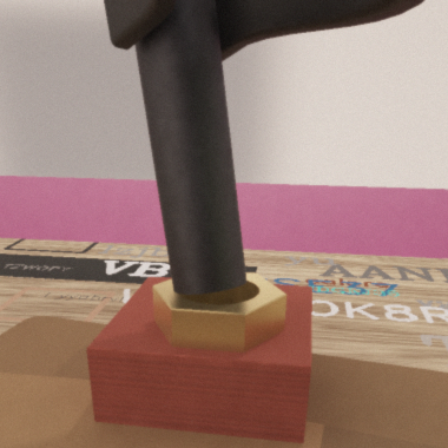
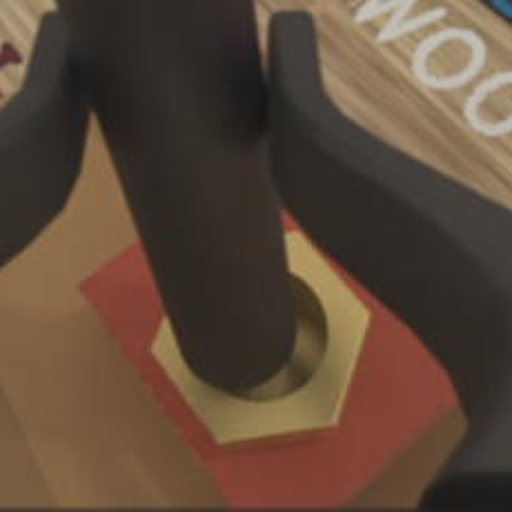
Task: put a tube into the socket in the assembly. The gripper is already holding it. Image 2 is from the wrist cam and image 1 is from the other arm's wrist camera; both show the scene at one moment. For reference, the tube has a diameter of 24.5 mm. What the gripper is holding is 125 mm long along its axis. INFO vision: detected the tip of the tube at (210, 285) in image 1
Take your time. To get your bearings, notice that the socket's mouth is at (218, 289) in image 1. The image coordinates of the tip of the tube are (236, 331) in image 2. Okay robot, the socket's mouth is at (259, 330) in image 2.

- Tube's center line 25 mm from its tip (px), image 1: (199, 208)
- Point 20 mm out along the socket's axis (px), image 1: (219, 230)
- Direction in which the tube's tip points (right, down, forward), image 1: [0.13, 0.94, 0.31]
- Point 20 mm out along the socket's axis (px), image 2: (250, 304)
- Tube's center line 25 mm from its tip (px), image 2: (222, 270)
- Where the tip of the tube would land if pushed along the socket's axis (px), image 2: (238, 335)
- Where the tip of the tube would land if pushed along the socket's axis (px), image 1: (210, 292)

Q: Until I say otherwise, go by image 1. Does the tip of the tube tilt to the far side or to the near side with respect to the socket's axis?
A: Near side

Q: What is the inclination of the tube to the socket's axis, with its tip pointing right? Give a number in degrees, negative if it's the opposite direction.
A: 8

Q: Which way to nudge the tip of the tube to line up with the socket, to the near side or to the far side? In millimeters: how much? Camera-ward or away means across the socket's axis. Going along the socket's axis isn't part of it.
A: Far side, 3.6 mm

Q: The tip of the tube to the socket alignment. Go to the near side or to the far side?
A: Far side

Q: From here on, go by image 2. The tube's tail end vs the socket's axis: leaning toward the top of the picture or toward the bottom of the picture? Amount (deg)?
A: Up, 12°

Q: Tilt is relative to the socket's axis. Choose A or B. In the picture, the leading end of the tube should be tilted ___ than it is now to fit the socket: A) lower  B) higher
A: B

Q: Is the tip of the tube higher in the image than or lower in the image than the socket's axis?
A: Lower
